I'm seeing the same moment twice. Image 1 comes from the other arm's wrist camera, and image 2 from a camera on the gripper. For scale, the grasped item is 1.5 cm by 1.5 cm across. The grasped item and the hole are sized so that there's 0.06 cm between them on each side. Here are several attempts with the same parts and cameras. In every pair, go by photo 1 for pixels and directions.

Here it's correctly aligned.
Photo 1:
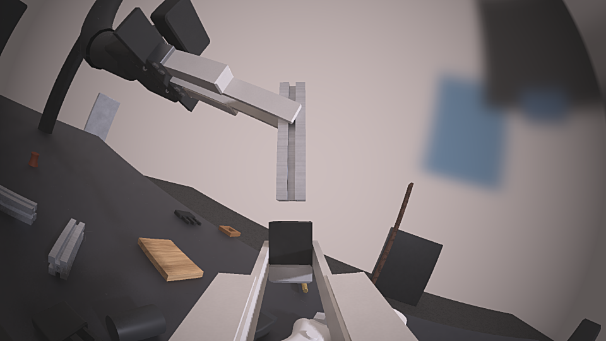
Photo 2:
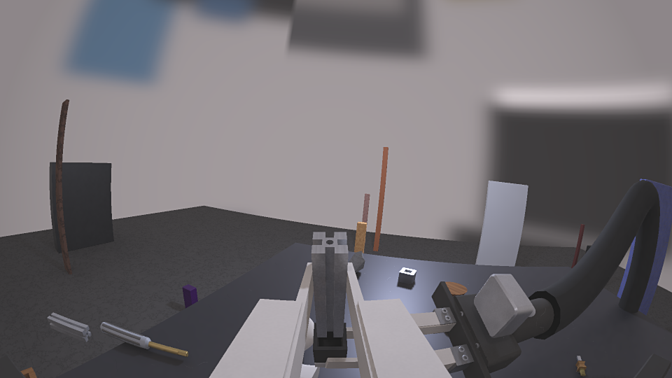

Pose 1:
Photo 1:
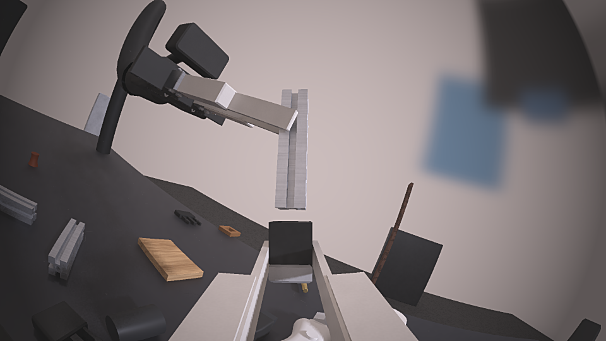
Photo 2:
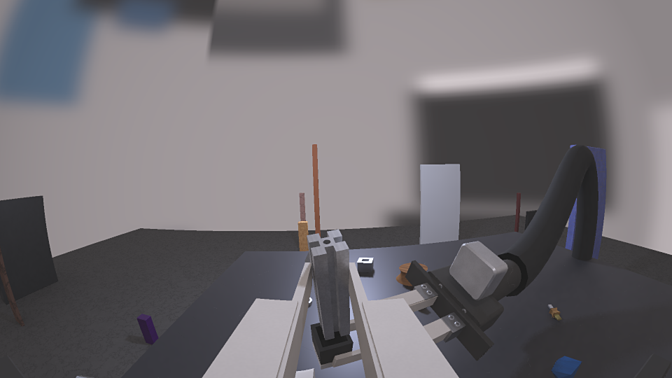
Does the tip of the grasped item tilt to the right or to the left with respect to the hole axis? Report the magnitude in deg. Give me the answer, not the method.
1.6 degrees left
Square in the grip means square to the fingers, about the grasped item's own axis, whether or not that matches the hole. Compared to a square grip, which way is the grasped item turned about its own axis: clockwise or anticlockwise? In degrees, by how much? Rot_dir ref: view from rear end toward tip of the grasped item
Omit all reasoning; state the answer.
14.8 degrees anticlockwise
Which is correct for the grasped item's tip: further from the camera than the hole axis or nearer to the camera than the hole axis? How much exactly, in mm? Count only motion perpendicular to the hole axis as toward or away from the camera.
1.9 mm nearer
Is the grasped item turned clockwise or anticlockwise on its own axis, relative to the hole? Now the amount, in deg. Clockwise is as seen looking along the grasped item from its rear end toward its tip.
2.7 degrees clockwise
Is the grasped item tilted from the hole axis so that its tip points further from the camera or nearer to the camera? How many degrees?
2.8 degrees nearer
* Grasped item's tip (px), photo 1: (291, 208)

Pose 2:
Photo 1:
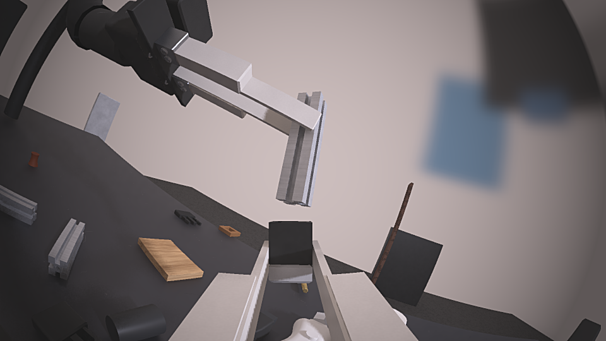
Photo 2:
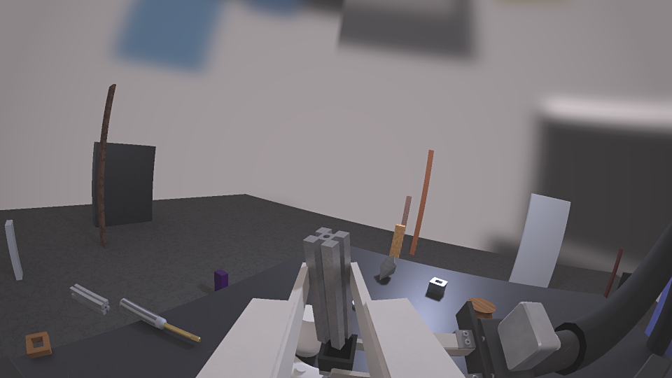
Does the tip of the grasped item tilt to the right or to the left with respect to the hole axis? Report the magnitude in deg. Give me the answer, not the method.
10.2 degrees left
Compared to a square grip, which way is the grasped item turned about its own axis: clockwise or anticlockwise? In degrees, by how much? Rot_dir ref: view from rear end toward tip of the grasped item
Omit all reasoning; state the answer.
32.2 degrees clockwise
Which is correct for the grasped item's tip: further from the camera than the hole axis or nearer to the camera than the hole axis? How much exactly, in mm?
2.1 mm further
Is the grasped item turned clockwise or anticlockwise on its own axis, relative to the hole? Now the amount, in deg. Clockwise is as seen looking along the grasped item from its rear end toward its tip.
20.8 degrees clockwise
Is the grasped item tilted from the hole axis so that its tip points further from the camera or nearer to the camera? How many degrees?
5.3 degrees nearer
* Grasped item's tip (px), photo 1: (293, 203)

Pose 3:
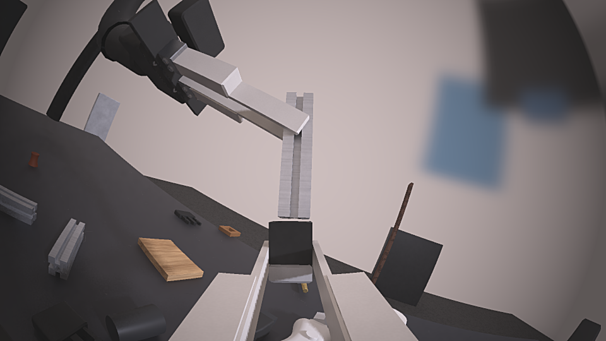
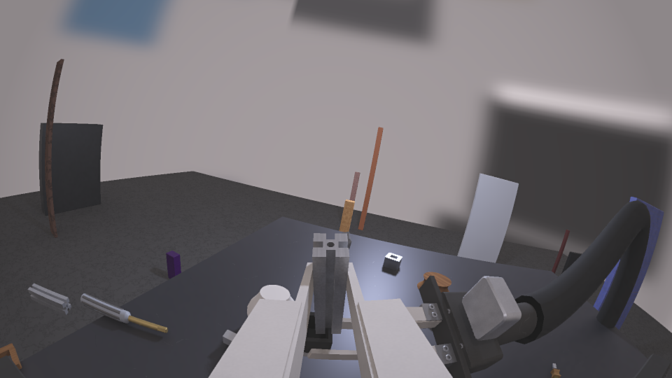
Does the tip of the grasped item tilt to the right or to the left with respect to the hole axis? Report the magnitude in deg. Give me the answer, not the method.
2.5 degrees left
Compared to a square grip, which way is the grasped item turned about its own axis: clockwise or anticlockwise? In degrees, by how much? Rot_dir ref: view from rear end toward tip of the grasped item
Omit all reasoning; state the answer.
0.5 degrees anticlockwise
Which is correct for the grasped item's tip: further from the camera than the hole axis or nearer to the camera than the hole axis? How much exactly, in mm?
7.8 mm nearer
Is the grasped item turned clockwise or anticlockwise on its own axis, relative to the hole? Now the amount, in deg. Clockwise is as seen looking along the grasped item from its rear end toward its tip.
0.7 degrees anticlockwise
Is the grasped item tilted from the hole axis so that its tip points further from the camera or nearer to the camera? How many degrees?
4.4 degrees nearer
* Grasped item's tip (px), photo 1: (294, 218)
